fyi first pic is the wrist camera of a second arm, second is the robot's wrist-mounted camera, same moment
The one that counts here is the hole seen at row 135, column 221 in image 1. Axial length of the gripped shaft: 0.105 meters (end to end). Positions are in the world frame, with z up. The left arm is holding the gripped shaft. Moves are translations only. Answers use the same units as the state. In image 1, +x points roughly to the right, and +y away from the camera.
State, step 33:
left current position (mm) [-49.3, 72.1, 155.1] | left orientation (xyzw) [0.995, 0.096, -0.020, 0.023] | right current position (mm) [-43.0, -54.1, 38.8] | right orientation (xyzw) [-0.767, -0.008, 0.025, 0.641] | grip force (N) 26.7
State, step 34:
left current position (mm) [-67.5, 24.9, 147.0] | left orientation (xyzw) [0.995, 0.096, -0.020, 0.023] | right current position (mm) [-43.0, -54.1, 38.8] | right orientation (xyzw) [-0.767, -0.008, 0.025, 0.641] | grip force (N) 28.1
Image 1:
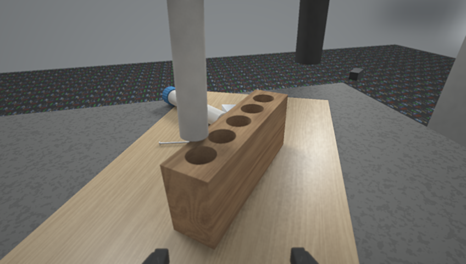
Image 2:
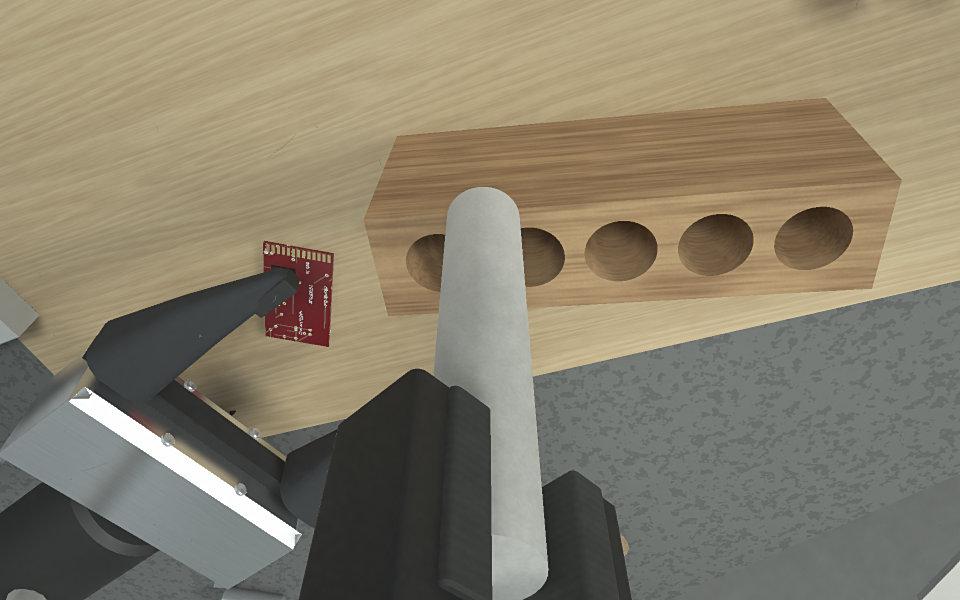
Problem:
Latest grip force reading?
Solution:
28.1 N
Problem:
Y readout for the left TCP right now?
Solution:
24.9
